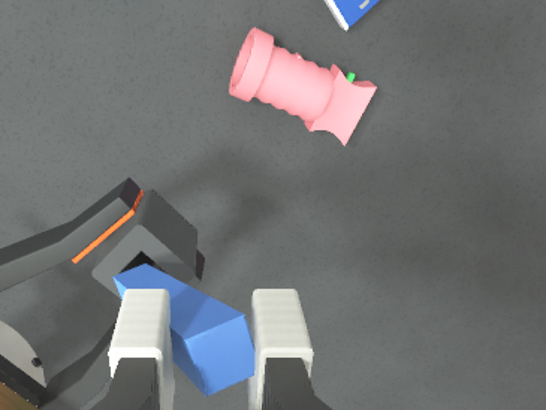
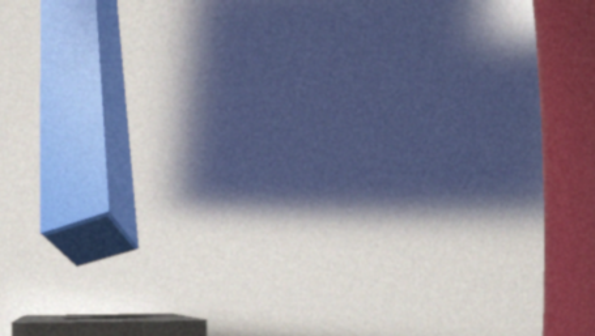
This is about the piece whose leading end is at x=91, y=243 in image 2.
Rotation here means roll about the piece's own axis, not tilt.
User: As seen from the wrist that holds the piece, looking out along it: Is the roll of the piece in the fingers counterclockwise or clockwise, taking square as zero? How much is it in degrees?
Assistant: Counterclockwise, 19°

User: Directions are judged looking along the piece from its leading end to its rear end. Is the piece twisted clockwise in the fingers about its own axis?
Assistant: Yes

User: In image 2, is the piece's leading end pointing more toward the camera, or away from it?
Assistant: Toward

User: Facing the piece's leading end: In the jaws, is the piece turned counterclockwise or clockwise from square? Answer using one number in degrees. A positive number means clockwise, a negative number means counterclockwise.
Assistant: 19

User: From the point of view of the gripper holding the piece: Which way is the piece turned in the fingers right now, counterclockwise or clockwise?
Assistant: Counterclockwise
